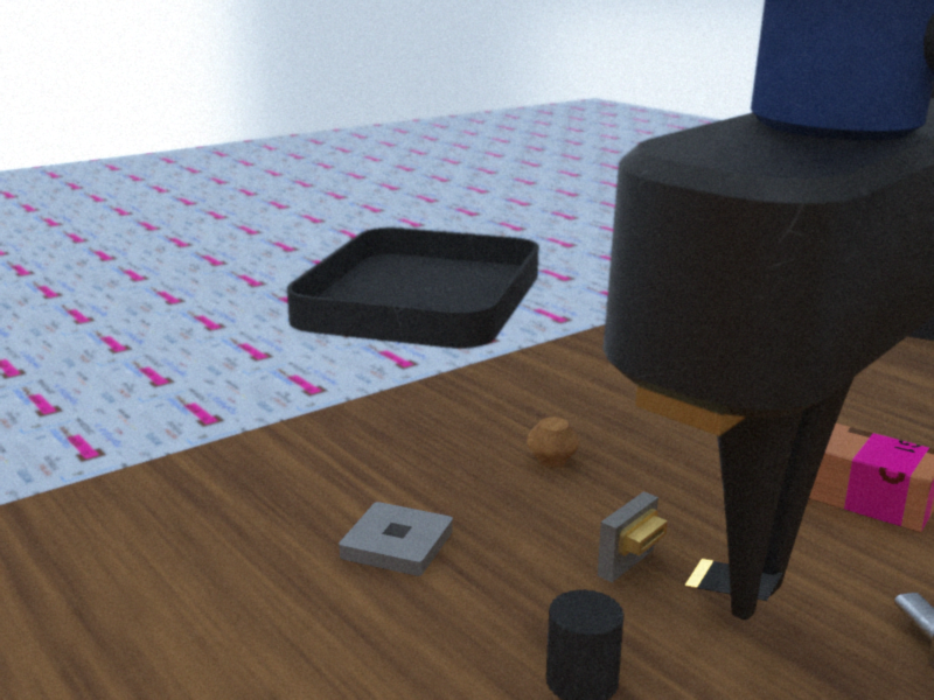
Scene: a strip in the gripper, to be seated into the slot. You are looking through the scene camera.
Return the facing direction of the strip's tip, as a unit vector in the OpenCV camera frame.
[-0.77, -0.02, 0.64]

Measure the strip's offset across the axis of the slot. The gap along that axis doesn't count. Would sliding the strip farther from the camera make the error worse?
No

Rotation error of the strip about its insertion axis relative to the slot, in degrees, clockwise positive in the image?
-14

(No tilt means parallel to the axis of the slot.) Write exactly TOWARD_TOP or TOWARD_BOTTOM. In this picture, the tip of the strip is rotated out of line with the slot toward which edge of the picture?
TOWARD_BOTTOM

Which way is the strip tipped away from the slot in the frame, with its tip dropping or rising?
dropping

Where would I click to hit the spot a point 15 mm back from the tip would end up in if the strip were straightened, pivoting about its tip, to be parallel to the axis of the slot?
(736, 590)

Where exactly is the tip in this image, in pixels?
(693, 572)

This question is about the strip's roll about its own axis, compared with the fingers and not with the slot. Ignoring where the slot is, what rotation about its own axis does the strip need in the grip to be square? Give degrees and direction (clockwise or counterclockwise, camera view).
14° clockwise

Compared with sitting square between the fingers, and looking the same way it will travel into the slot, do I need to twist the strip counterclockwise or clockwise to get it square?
clockwise

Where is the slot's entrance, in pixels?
(653, 538)

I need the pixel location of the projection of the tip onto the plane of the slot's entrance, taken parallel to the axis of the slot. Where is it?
(644, 551)

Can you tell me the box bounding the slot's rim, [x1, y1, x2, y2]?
[641, 527, 664, 549]

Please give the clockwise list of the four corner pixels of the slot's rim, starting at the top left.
(642, 544), (664, 527), (664, 532), (641, 549)

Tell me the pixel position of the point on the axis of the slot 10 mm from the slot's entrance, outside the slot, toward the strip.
(679, 548)

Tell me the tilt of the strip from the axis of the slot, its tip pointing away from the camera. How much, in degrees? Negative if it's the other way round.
5

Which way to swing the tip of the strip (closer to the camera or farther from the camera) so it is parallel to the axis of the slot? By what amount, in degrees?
5 degrees closer
